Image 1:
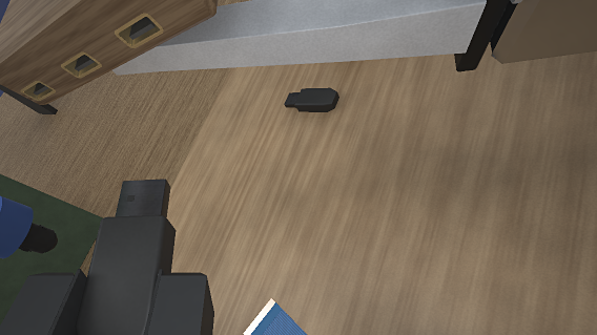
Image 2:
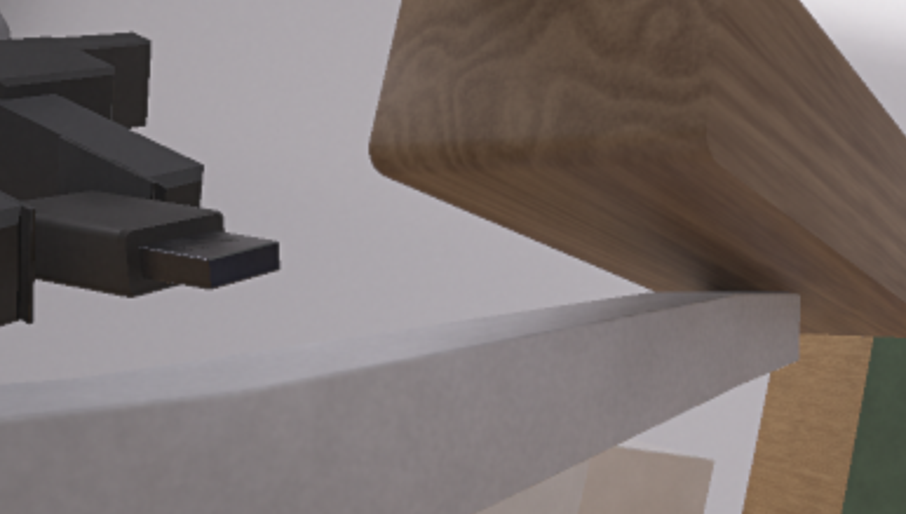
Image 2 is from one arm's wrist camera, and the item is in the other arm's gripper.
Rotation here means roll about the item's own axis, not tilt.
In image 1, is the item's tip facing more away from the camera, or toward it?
away
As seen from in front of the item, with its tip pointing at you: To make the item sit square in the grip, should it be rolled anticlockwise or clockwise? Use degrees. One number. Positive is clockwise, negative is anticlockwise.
-4.2
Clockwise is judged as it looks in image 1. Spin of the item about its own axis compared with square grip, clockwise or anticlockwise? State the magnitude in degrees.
anticlockwise, 4.2°
